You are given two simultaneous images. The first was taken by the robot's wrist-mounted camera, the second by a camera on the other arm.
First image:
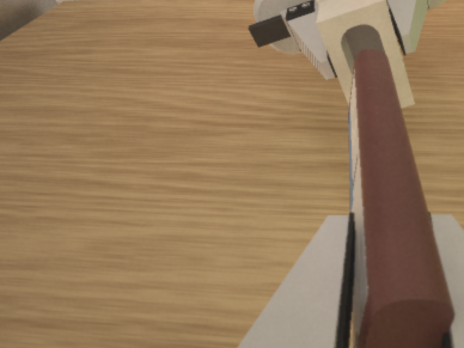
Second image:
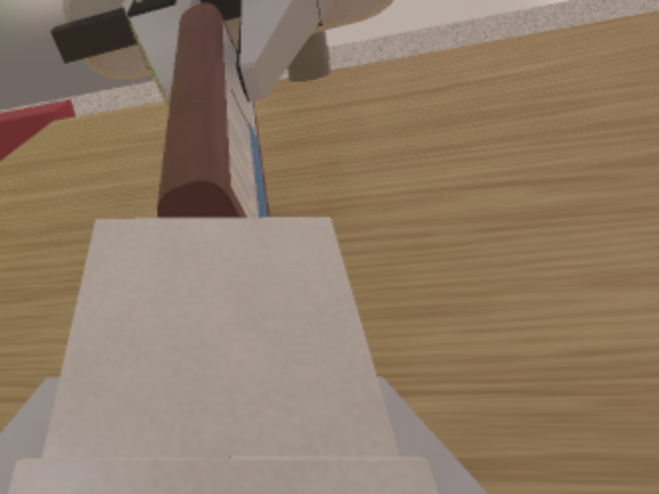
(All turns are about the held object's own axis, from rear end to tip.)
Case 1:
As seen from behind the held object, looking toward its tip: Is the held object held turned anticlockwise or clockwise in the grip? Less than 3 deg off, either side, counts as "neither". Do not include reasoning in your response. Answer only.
Clockwise
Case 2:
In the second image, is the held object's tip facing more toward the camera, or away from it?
Toward
